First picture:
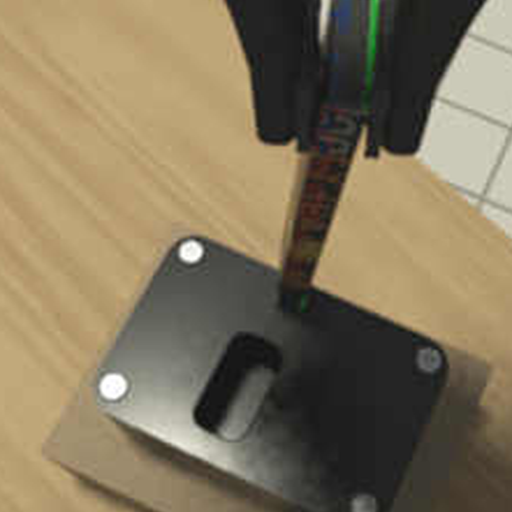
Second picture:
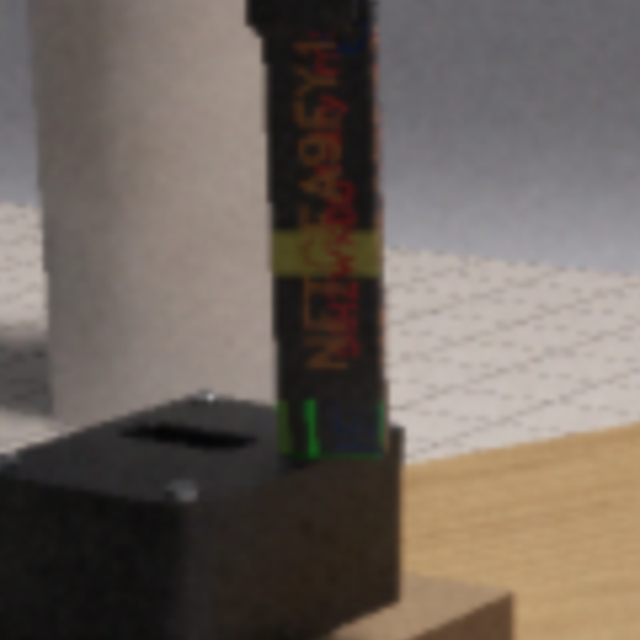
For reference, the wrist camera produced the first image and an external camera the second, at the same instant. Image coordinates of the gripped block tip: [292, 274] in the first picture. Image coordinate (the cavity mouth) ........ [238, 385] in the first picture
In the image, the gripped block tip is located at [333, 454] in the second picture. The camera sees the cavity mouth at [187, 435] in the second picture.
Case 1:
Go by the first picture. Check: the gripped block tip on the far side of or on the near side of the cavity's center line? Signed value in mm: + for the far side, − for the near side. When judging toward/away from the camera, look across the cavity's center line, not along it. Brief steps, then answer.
The first picture: leading end at [292, 274], cavity at [238, 385]
The second picture: leading end at [333, 454], cavity at [187, 435]
Let g be the gap along the axis, d the offset away from the first picture's camera, and s the offset to the right in the first picture
s ≈ 13.1 mm
In the first picture it looks 23.2 mm out along the axis: 0.27 g + 0.95 d - 0.13 s = 23.2
In the second picture it looks -2.9 mm out along the axis: 0.97 g - 0.02 d - 0.22 s = -2.9
Solving: g = 0.5 mm, d = 26.1 mm
Final answer: 26.1
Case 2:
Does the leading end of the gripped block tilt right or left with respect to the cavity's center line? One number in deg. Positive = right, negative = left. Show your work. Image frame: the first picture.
Leading end at [292, 274]
50 mm back along its center line: [319, 169]
If it were straight, that would be at [297, 159]
The difference has a component of 21.5 px right
At about 5.79 px/mm, that's 21.5 / 5.79 = 3.7 mm
Its top leans asin(3.7 / 50) = 4° that way, so its leading end points left
Final answer: -4
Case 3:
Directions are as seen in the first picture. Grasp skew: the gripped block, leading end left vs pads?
yes
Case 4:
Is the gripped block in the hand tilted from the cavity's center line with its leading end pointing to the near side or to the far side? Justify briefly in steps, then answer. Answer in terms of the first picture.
Leading end at [292, 274]
50 mm back along its center line: [319, 169]
If it were straight, that would be at [297, 159]
The difference has a component of 10.5 px to the near side
At about 5.11 px/mm, that's 10.5 / 5.11 = 2.1 mm
Its top leans asin(2.1 / 50) = 2° that way, so its leading end points to the far side
Final answer: far side
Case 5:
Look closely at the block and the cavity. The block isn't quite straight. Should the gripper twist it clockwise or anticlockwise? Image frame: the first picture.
clockwise
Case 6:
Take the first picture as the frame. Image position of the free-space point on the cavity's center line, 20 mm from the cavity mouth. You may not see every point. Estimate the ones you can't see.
[234, 358]
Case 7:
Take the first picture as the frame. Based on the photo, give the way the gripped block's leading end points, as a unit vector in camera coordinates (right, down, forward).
[-0.13, 0.27, 0.95]
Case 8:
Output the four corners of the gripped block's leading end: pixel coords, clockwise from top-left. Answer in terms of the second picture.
[288, 448], [385, 451], [379, 460], [282, 457]
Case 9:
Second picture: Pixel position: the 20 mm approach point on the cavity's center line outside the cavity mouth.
[188, 322]
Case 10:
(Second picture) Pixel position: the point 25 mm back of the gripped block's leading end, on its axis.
[329, 310]
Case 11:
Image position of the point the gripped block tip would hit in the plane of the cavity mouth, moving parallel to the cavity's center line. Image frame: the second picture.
[333, 457]
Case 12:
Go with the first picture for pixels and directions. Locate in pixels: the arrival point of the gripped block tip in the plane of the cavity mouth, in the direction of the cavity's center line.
[292, 275]
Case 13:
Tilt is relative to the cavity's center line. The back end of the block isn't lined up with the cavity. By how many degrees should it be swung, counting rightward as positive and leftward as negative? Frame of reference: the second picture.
+3°
